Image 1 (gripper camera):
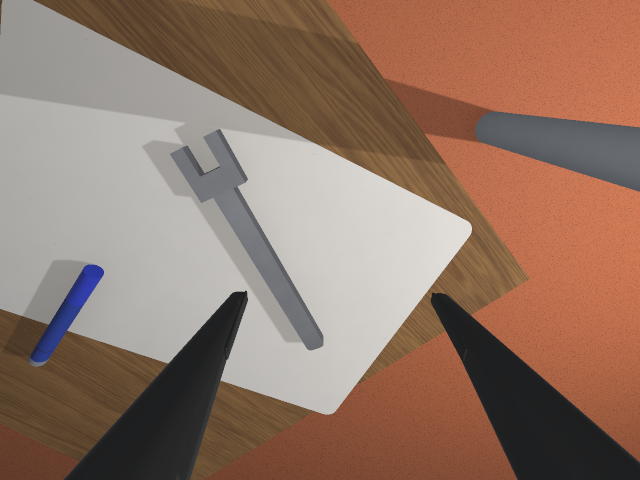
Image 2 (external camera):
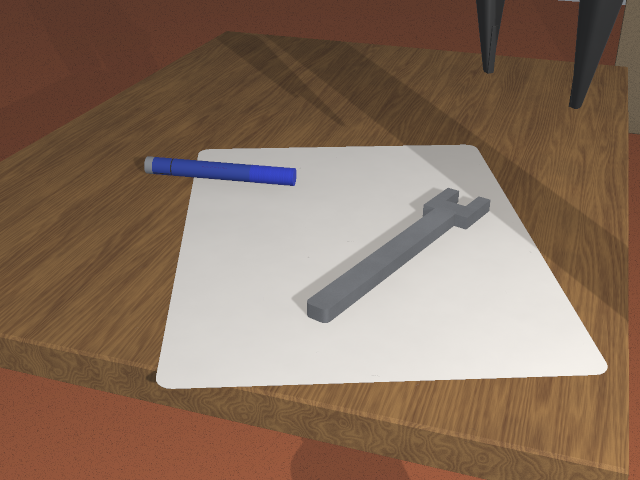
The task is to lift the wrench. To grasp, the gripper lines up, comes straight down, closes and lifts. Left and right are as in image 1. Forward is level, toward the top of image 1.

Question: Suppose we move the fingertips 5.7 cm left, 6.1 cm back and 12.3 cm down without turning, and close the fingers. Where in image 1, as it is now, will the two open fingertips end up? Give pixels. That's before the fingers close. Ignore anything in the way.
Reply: [217, 269] and [309, 270]

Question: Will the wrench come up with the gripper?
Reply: No
